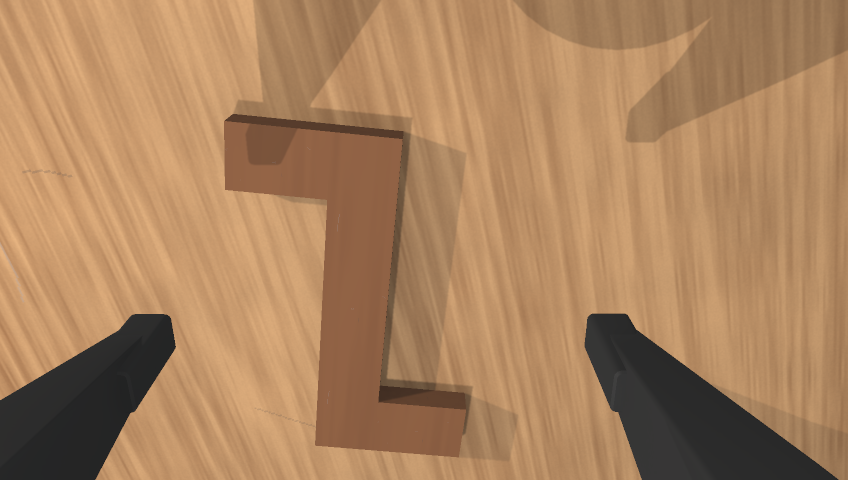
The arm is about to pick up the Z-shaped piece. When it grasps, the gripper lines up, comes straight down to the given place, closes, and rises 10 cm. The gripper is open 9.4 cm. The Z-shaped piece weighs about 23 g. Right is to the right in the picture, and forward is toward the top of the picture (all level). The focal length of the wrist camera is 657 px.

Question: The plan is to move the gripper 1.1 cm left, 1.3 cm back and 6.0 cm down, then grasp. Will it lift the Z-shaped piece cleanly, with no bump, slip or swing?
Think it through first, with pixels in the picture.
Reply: Open fingertips: (210, 269) and (503, 269)
Their height above the table: 1.2 cm
Way in: clear.
Between the pads: nothing. They close 0.2 cm short of it.
Answer: No.

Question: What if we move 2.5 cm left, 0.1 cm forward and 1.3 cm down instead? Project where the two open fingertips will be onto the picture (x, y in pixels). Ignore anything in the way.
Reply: (89, 302) and (471, 302)

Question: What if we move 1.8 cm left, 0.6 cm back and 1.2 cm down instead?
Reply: (121, 327) and (499, 326)

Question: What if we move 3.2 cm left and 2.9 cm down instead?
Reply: (92, 276) and (441, 276)

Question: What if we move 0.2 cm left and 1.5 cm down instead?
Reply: (188, 301) and (564, 300)

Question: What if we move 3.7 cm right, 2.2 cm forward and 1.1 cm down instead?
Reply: (336, 225) and (743, 225)

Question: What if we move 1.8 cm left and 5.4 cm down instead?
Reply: (178, 240) and (486, 239)

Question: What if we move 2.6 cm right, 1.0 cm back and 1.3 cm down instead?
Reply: (302, 339) and (674, 338)

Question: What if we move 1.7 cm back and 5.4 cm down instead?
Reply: (242, 290) and (540, 290)
